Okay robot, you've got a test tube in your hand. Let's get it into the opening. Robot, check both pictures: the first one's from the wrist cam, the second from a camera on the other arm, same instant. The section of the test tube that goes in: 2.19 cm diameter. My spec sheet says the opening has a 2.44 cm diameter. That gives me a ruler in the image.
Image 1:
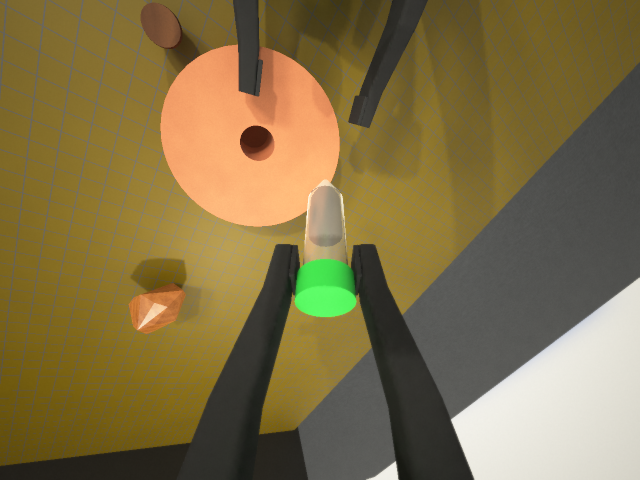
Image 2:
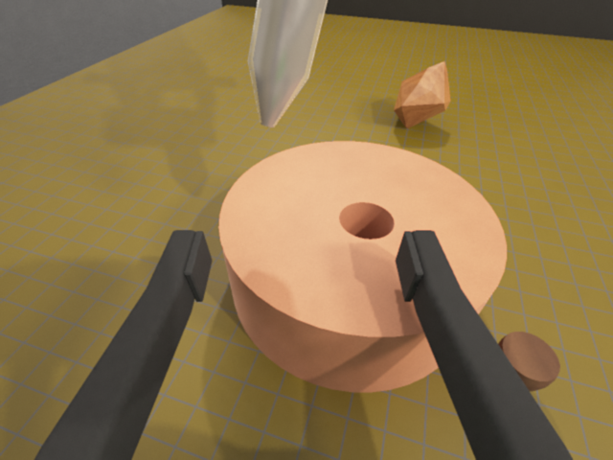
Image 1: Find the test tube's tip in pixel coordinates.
x=325, y=183
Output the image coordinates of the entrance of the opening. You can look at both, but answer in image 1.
x=257, y=143
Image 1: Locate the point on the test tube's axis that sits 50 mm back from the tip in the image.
x=325, y=234
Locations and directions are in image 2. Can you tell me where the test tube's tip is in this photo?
x=267, y=125
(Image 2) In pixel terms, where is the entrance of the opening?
x=366, y=219
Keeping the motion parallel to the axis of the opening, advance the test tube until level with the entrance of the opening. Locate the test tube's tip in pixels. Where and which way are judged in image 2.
x=272, y=207
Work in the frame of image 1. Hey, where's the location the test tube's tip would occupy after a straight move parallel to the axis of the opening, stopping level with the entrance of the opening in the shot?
x=310, y=165
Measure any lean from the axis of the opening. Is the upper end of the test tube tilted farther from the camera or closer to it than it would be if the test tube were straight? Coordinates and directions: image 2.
farther
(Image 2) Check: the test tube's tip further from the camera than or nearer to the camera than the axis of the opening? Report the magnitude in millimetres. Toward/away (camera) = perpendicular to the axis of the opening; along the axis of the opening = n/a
further, 4.8 mm
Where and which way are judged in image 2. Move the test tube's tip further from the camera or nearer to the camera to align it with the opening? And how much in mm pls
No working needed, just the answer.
nearer, 4.8 mm
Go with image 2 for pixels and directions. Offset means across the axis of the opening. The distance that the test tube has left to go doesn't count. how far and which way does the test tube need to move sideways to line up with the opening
42.8 mm right
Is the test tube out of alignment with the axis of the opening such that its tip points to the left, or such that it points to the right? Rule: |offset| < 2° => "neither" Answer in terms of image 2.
left
